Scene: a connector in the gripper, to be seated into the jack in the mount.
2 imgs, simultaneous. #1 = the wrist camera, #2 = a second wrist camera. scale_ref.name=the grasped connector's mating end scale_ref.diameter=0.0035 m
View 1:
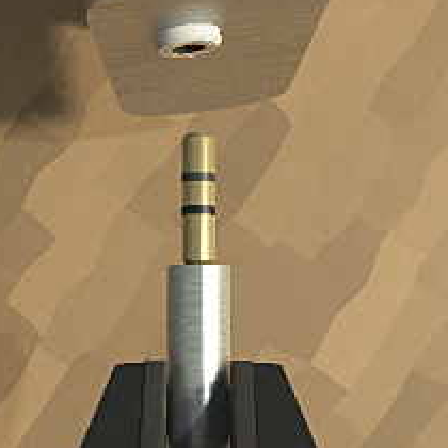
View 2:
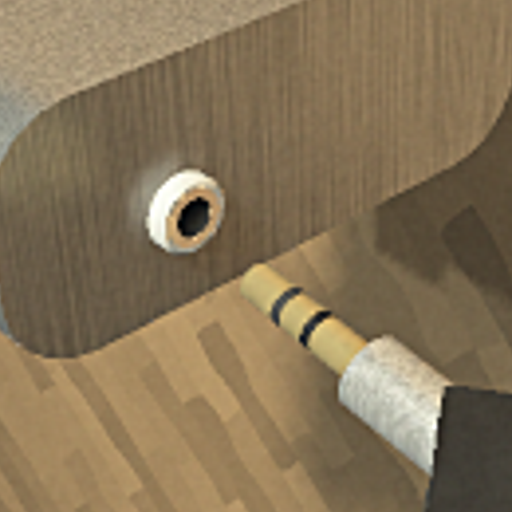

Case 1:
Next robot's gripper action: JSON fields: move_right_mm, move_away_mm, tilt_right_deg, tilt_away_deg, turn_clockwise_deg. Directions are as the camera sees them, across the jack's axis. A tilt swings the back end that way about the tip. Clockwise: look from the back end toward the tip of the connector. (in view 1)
{"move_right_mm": 0.1, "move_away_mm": 2.0, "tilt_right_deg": 7, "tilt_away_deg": 1, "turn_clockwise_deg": 0}
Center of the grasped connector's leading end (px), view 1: [198, 134]
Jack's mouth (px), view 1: [188, 49]
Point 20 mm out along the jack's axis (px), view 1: [211, 231]
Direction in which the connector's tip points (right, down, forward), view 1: [0.00, -1.00, 0.03]
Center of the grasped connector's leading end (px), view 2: [252, 277]
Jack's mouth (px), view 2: [194, 217]
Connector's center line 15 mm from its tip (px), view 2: [378, 378]
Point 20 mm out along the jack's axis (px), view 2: [357, 320]
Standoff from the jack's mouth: 9.8 mm
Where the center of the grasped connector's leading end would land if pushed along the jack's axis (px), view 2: [175, 228]
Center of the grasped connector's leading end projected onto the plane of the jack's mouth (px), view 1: [186, 44]
